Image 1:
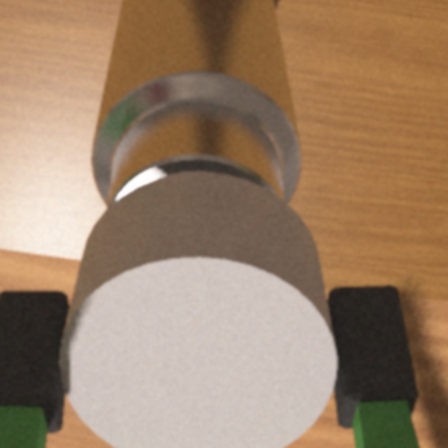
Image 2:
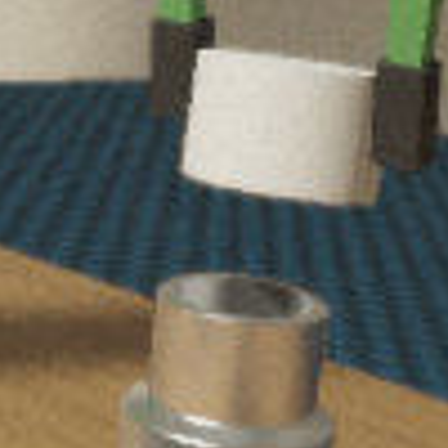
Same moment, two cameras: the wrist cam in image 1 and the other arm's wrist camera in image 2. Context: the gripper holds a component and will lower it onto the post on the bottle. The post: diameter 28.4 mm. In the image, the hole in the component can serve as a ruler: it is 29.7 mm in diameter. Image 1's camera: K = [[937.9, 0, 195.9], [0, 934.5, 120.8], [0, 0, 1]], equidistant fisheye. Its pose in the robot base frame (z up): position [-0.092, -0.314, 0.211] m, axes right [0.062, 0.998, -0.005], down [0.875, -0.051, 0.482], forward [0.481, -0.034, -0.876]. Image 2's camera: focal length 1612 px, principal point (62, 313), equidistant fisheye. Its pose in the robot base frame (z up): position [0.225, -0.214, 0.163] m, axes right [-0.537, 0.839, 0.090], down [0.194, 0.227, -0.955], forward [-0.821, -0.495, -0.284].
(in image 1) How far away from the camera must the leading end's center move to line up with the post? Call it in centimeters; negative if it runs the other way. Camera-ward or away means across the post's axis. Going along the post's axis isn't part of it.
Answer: 0.6
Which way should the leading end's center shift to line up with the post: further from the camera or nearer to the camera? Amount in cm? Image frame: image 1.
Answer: further, 0.6 cm
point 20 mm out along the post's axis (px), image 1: (195, 319)
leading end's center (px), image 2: (279, 185)
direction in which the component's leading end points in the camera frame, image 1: [0.02, -0.41, 0.91]
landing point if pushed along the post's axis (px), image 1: (200, 202)
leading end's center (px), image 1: (200, 277)
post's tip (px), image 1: (195, 234)
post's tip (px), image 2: (244, 296)
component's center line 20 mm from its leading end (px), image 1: (197, 371)
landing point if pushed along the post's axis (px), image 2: (265, 291)
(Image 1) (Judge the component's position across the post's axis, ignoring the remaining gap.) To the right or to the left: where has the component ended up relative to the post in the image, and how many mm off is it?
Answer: To the right, 1 mm
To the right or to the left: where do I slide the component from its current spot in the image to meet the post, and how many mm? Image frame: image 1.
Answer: To the left, 1 mm
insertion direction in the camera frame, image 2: [-0.09, 0.95, 0.28]
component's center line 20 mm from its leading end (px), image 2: (296, 64)
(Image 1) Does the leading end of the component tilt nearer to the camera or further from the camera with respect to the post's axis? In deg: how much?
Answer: further, 5 degrees
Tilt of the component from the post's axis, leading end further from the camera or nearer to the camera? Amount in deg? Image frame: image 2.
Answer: nearer, 5 degrees
